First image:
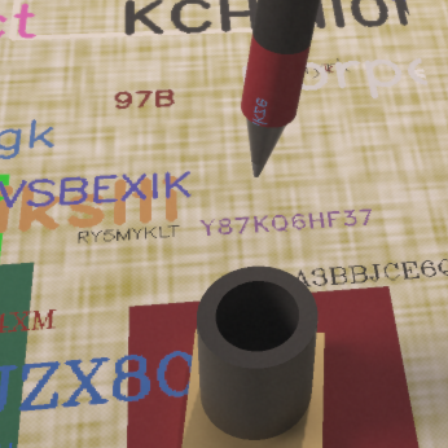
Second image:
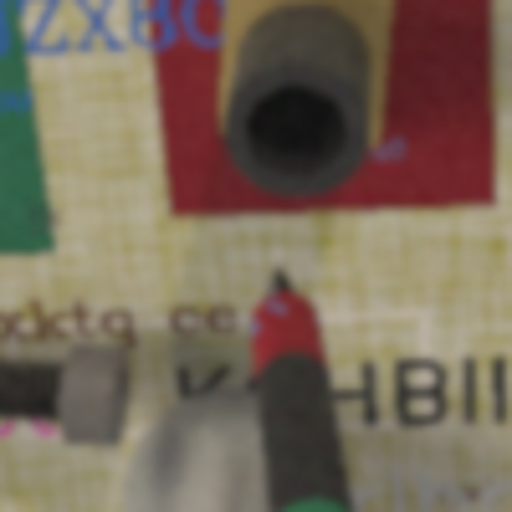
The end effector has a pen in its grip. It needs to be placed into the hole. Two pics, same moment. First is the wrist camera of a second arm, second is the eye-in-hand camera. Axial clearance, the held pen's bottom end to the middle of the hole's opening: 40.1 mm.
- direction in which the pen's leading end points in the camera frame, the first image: [-0.21, 0.76, 0.62]

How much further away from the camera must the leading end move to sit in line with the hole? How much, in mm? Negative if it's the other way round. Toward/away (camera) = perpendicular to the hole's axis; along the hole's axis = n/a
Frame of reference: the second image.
-0.7

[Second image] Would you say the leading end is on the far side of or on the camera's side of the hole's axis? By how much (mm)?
far side, 0.7 mm
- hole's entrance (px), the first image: [257, 315]
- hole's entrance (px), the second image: [296, 131]
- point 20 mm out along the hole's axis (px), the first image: [258, 249]
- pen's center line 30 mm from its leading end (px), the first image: [283, 31]

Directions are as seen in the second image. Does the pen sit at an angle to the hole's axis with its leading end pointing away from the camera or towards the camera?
away

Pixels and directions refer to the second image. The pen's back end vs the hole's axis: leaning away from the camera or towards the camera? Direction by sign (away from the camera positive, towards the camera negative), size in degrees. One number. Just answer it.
-4
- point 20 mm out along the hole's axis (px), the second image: [289, 192]
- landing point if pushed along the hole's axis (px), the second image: [292, 135]
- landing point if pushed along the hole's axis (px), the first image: [254, 318]
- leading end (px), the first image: [256, 175]

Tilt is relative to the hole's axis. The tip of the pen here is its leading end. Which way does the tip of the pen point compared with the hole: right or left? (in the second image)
Left

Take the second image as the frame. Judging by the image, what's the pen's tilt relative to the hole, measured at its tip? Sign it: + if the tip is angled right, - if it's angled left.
-7°

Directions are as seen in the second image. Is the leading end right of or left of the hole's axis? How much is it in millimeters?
left, 0.5 mm
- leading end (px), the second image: [277, 267]
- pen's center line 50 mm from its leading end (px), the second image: [308, 488]

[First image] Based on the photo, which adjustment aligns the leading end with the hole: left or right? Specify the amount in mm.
right, 0.6 mm

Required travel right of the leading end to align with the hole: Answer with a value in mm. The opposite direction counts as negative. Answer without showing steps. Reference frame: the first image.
0.6
